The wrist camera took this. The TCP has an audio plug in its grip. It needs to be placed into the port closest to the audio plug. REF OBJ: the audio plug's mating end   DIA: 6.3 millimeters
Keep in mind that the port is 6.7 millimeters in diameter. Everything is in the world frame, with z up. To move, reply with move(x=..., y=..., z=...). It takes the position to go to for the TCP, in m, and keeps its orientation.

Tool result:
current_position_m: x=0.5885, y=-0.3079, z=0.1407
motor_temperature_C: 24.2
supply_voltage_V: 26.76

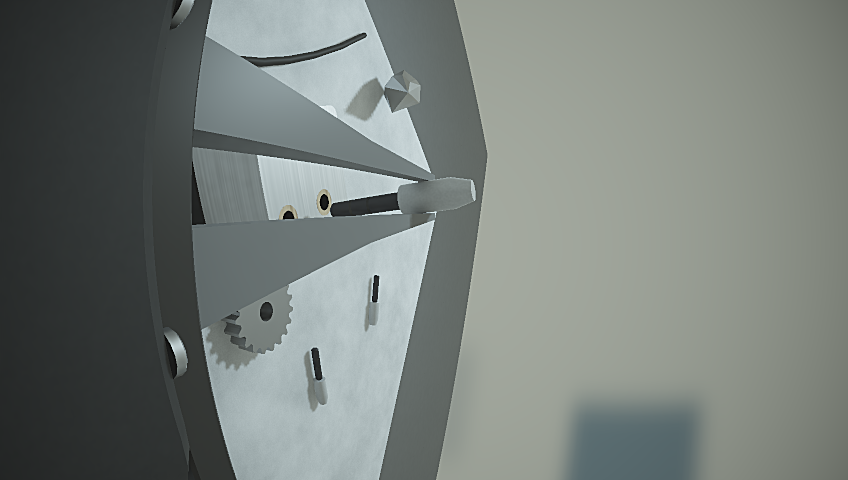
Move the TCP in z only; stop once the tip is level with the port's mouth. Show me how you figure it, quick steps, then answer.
Now at x=0.5885, y=-0.3079, z=0.1407
Move by x=0.0000, y=0.0000, z=-0.0068
x: 0.5885 + 0.0000 = 0.5885
y: -0.3079 + 0.0000 = -0.3079
z: 0.1407 - 0.0068 = 0.1339
=> move(x=0.5885, y=-0.3079, z=0.1339)
